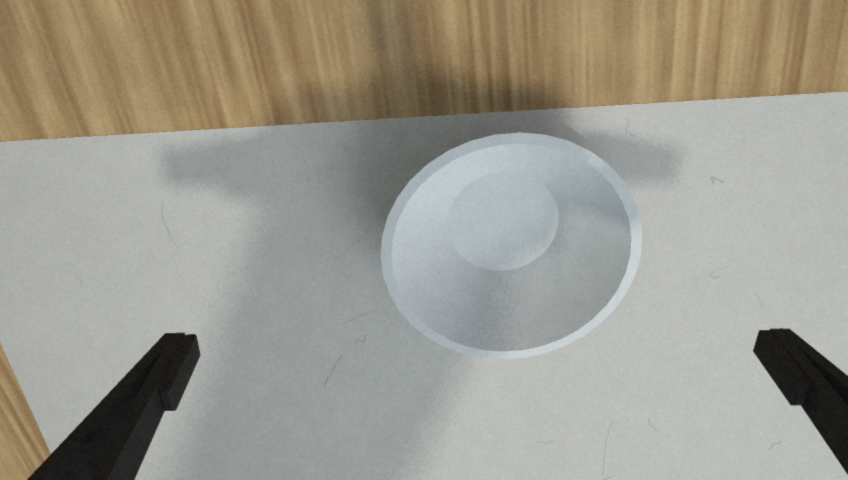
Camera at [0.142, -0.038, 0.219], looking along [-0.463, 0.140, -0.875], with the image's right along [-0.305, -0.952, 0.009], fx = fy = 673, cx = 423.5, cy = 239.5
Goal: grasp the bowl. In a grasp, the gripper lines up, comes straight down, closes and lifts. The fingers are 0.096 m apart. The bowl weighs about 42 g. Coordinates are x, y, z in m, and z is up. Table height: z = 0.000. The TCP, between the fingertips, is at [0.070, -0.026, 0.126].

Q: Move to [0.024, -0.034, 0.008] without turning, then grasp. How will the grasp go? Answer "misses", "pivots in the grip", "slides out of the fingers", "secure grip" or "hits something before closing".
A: secure grip

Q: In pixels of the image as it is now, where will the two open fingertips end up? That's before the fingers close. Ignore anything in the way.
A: [374, 232] and [643, 230]

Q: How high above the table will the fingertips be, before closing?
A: 0.008 m
